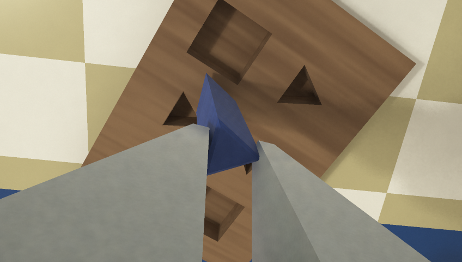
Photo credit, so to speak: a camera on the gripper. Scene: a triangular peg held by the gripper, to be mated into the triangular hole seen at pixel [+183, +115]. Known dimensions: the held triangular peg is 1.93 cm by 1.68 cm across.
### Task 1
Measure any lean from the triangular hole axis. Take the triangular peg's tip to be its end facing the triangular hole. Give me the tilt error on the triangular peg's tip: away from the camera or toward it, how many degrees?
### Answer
Away from the camera, 3°
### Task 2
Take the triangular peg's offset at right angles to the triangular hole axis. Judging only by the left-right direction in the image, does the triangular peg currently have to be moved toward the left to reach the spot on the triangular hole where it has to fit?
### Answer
Yes
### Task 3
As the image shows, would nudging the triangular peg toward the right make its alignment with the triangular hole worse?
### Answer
Yes
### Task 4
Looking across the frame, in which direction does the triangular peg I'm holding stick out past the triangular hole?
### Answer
To the right.
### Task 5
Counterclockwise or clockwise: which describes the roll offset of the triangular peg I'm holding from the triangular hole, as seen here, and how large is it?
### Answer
Counterclockwise, 18°.
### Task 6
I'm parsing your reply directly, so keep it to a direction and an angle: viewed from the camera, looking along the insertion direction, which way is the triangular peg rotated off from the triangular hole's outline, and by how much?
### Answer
counterclockwise 18°
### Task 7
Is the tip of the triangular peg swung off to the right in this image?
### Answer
No.
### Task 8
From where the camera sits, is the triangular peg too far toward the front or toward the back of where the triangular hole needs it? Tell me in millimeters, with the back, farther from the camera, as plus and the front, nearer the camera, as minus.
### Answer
-15 mm
